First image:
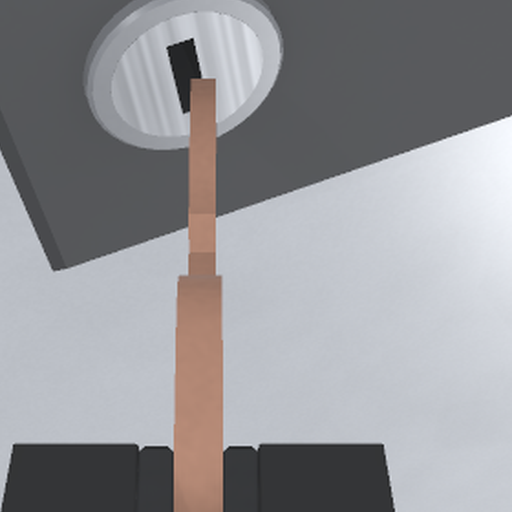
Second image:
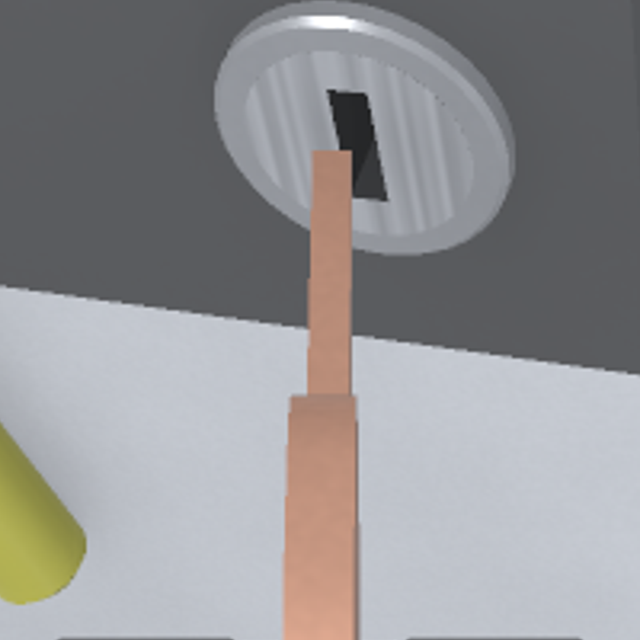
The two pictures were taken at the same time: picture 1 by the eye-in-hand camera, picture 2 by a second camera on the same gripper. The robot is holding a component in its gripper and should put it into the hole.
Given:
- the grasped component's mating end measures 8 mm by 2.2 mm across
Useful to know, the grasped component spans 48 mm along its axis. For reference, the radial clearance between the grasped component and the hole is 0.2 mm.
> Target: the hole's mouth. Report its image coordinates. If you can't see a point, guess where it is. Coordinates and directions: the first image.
[187, 76]
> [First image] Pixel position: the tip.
[203, 88]
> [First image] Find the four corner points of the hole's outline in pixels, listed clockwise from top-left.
[166, 46], [193, 37], [208, 105], [182, 114]
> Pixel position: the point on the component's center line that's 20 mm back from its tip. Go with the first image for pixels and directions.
[202, 277]
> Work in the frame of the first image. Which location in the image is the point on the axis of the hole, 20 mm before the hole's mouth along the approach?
[258, 242]
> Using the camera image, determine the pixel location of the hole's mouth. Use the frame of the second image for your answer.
[358, 146]
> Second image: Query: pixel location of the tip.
[333, 168]
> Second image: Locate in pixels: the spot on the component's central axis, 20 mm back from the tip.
[329, 429]
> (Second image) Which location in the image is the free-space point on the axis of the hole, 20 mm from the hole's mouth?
[248, 410]
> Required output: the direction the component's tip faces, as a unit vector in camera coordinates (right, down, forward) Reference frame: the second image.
[0.00, -0.86, 0.51]
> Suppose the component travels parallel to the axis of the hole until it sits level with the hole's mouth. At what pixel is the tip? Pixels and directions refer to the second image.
[343, 144]
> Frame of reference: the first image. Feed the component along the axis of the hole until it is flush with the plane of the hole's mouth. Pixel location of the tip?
[197, 73]
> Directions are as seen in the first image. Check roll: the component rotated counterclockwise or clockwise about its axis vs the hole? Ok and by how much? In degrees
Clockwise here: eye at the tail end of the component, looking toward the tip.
8° clockwise
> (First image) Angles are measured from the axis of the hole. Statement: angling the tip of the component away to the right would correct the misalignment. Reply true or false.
false
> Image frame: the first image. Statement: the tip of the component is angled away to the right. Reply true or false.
true
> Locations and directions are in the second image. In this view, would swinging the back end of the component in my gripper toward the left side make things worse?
No
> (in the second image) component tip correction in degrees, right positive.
15
